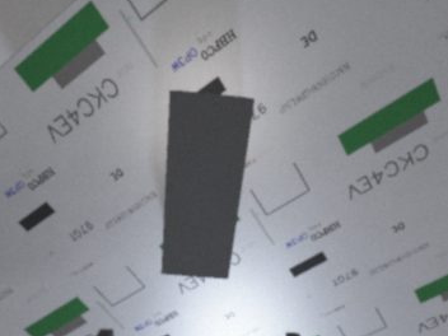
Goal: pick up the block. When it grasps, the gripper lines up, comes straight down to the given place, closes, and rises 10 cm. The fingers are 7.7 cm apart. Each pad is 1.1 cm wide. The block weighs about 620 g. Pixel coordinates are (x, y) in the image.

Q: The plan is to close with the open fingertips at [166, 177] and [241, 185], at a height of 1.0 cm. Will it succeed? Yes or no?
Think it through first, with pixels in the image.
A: Way in: clear.
The fingers overlap it by 5.8 cm from their tips.
Width at the pads: 6.2 cm
Once gripped, the pads press on it head-on.
Weight: about 620 g
Center of mass: [202, 184], 0.3 cm horizontally from the middle of where it's gripped
The pads can hold that.
Answer: Yes
